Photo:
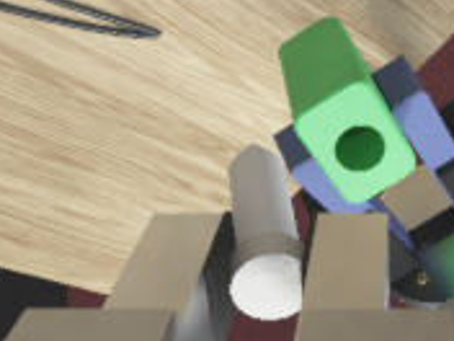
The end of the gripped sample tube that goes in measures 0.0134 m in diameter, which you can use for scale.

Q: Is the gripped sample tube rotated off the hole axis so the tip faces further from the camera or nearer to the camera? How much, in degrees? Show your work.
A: Tip at (253, 149)
50 mm back along its center line: (270, 265)
If it were straight, that would be at (264, 255)
The difference has a component of 10.9 px further from the camera
At about 4.17 px/mm, that's 10.9 / 4.17 = 2.6 mm
Its rear end leans asin(2.6 / 50) = 3° that way, so its tip points nearer to the camera
=> 3 degrees nearer
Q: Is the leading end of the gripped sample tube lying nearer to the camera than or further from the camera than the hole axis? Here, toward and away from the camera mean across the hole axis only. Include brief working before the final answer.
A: Tip at (253, 149), hole at (360, 148)
Gap along the axis ≈ 24.2 mm
Pushed straight in, it lands at (250, 112)
Its miss has a component of 60.2 px nearer to the camera
Scale that way ≈ 3.19 px/mm
Offset = 60.2 / 3.19 = 18.9 mm
=> nearer
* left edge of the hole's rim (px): (334, 154)
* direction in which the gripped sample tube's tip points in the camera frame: [-0.22, -0.57, 0.79]
